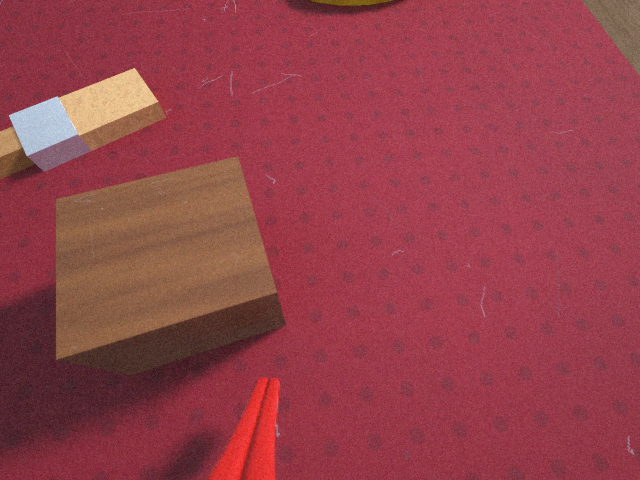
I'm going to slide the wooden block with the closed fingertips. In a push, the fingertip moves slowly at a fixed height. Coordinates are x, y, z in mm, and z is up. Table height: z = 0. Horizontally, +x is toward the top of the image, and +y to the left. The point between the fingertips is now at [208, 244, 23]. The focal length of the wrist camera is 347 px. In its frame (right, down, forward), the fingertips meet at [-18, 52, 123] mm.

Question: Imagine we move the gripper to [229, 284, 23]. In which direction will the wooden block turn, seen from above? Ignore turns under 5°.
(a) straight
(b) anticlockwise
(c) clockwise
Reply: c

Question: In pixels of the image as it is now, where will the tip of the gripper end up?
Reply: [166, 327]

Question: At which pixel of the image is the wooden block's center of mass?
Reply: [183, 268]
